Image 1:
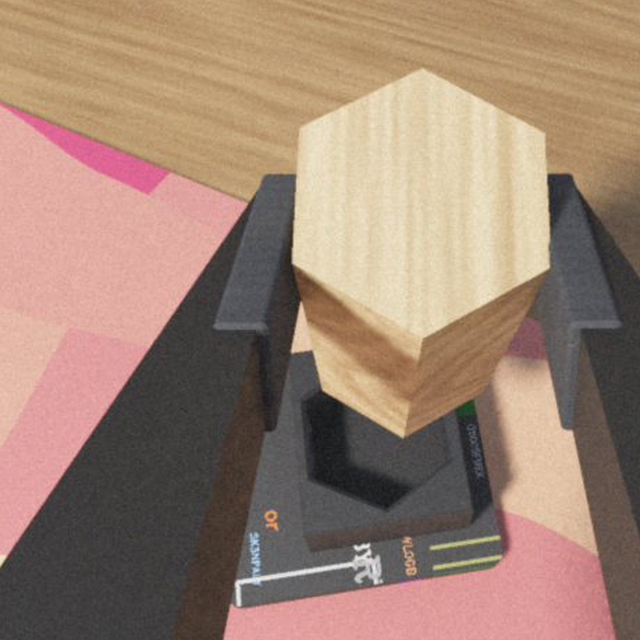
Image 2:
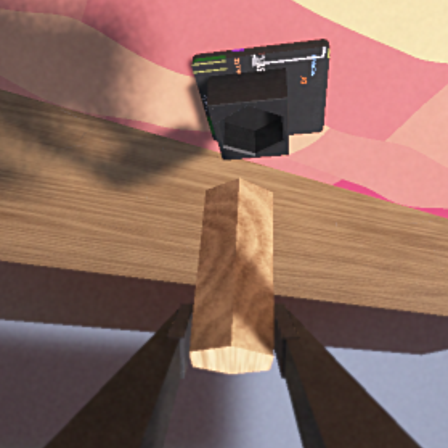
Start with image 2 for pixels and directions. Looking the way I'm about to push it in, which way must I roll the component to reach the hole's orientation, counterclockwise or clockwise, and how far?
Counterclockwise, 9°.

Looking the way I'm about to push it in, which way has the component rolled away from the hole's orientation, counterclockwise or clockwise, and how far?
Clockwise, 9°.

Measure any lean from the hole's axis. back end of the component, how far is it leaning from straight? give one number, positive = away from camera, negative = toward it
-8°

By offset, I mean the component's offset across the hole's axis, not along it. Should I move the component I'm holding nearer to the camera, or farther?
I should move it nearer.

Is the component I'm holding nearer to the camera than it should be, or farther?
It's farther than it should be.

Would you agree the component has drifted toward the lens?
No

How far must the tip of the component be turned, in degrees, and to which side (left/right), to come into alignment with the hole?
2 degrees, left

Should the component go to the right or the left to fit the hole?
It should go to the right.

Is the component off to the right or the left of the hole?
It's off to the left.

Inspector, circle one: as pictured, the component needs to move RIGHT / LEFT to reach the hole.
Right
